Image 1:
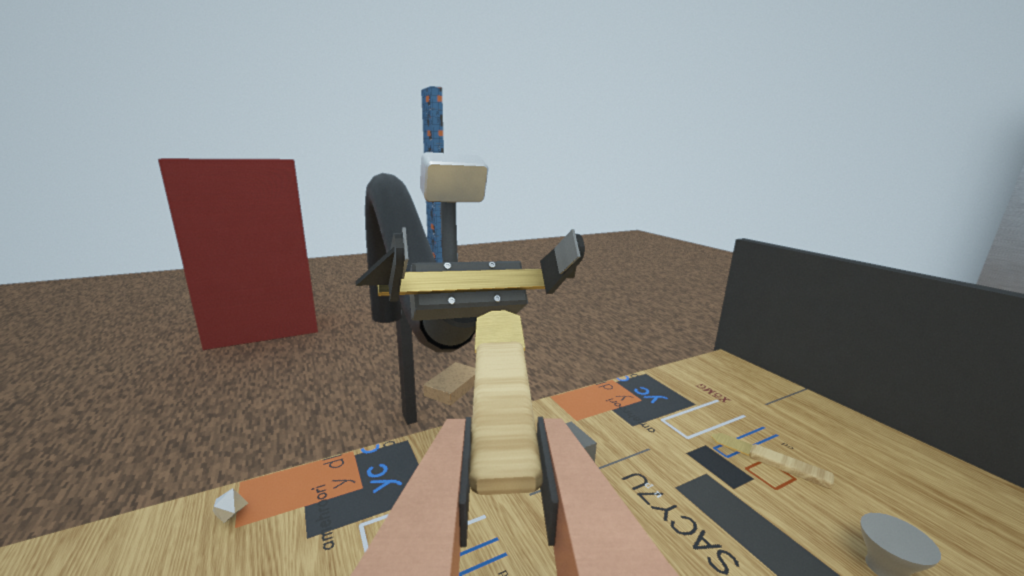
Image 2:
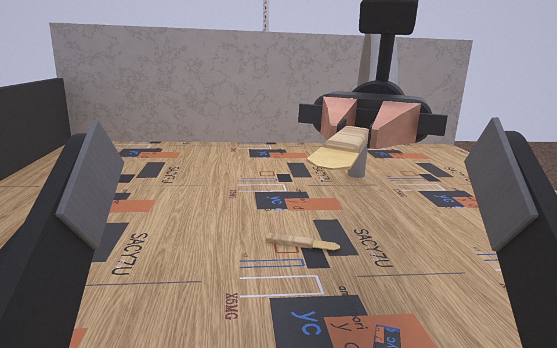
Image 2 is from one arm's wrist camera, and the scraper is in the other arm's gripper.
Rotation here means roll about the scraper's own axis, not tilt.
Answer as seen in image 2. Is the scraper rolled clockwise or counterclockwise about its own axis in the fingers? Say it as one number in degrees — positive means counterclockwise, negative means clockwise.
-3
